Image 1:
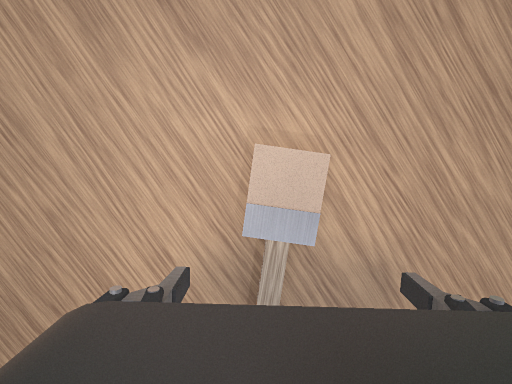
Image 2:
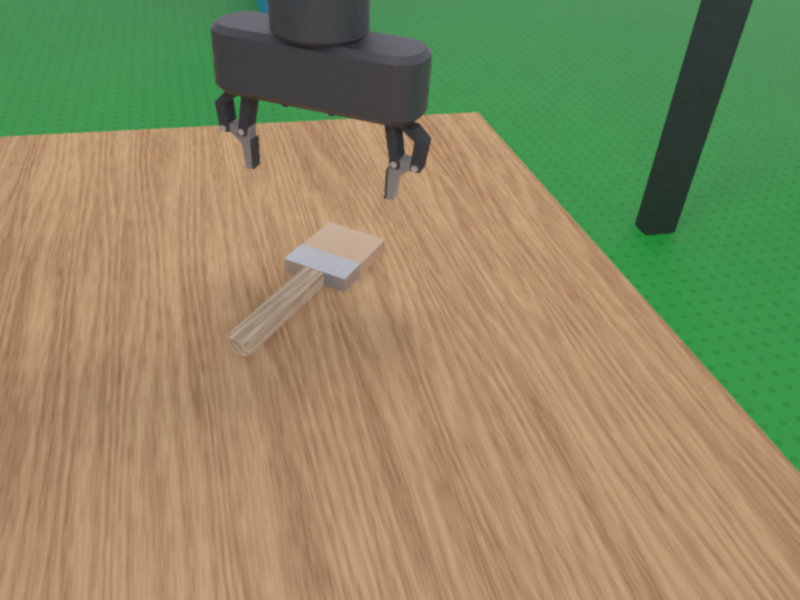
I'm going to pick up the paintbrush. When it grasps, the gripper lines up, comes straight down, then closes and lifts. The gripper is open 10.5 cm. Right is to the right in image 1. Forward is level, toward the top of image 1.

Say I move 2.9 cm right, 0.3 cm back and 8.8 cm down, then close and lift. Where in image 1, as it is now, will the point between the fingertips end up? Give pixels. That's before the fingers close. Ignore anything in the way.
(318, 233)

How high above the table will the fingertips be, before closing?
0.2 cm

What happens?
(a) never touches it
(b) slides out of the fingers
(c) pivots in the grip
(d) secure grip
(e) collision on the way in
e
